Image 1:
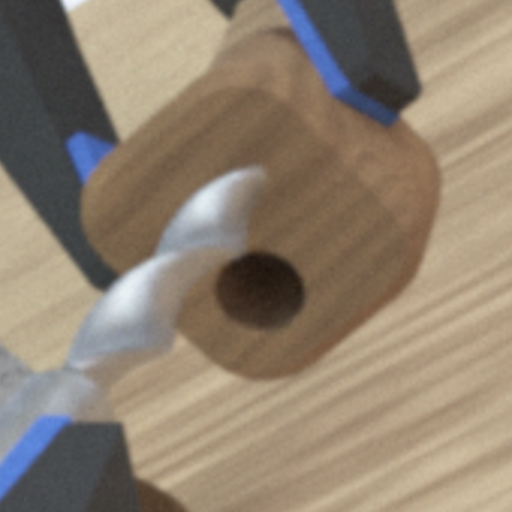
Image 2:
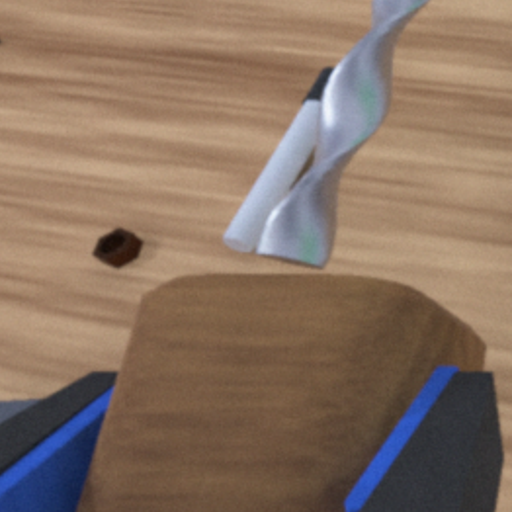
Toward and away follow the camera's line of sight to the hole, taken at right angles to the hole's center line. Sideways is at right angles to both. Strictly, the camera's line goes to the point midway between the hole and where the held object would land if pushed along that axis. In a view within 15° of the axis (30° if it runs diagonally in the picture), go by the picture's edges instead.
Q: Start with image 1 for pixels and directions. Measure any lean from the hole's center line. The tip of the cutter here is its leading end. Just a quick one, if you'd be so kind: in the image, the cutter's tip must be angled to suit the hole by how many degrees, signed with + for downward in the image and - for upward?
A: +6°

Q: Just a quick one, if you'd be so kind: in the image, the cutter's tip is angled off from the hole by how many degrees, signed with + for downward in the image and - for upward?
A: -6°

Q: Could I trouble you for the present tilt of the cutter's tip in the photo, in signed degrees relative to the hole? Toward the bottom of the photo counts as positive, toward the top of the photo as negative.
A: -6°

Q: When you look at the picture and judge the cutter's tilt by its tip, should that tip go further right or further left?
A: The tip should go further left.

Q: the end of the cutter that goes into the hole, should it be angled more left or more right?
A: left

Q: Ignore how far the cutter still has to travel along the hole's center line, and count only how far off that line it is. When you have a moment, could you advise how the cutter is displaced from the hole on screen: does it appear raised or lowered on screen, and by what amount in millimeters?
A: Raised, 12.0 mm
